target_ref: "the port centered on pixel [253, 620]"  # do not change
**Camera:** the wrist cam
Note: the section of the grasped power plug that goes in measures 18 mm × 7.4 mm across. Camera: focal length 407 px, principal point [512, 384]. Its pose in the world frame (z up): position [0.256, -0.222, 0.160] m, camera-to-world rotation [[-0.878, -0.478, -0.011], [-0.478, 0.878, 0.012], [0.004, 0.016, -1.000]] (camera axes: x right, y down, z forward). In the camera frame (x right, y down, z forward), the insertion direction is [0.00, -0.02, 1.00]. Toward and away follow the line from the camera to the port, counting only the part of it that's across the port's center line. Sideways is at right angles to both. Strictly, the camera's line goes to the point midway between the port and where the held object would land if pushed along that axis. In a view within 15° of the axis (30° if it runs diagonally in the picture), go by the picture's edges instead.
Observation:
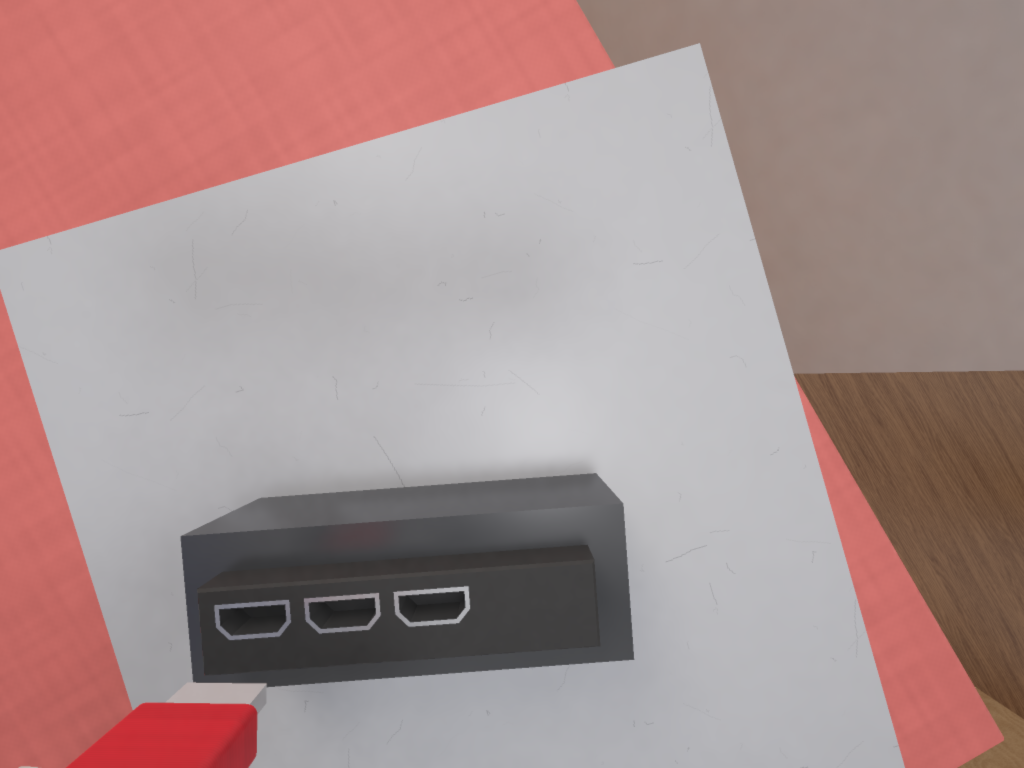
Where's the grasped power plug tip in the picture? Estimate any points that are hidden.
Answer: [227, 698]

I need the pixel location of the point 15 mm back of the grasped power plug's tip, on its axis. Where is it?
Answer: [172, 759]

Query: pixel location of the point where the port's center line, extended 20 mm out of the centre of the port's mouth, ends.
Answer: [197, 673]

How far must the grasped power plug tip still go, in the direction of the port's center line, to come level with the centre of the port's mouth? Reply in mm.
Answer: 19.4 mm

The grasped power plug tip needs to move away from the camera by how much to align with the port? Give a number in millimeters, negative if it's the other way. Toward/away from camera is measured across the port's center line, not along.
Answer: -0.1

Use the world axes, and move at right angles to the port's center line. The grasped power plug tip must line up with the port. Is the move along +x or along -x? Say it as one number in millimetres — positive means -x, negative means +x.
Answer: -8.5

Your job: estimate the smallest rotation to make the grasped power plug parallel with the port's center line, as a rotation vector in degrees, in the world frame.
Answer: [-1, -1, 0]

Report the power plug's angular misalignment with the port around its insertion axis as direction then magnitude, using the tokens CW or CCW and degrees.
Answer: CW 5

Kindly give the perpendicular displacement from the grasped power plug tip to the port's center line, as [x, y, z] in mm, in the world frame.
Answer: [8.5, -2.5, 0.0]

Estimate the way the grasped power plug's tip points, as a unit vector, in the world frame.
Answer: [-0.01, 0.02, -1.00]

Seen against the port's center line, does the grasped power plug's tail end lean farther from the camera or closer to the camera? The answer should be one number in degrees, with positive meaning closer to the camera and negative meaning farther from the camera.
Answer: 1

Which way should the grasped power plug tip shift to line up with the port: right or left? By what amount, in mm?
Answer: Left, 8.9 mm

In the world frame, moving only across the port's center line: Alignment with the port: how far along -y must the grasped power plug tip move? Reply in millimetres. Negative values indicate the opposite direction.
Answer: 2.5
